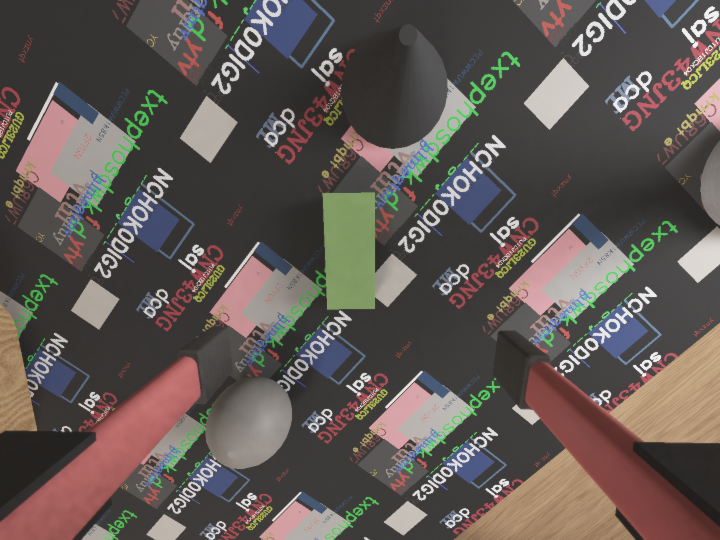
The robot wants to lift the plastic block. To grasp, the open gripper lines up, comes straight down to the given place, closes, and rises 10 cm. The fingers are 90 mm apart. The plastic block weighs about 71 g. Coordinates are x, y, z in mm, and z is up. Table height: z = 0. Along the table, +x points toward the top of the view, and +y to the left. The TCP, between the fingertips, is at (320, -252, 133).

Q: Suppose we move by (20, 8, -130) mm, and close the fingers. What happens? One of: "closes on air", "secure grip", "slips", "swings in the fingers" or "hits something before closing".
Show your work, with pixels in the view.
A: Open fingertips: (298, 245) and (408, 247)
Their height above the table: 3 mm
Way in: clear.
The fingers overlap it by 22 mm from their tips.
Width at the pads: 36 mm
Once gripped, the pads press on it head-on.
Weight: about 71 g
Center of mass: (350, 251), 3 mm horizontally from the middle of where it's gripped
The pads can hold that.
Answer: secure grip

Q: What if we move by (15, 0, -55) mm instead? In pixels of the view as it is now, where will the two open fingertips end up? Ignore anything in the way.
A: (279, 272) and (447, 274)

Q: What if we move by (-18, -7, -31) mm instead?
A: (282, 351) and (472, 354)

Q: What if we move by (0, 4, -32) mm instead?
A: (256, 314) and (451, 317)

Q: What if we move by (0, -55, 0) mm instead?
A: (390, 350) and (657, 354)

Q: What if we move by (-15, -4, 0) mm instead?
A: (246, 388) and (500, 392)

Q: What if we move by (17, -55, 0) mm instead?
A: (392, 303) and (670, 306)

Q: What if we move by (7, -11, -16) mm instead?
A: (275, 312) and (503, 315)

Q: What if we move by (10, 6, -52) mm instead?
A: (266, 281) and (436, 283)
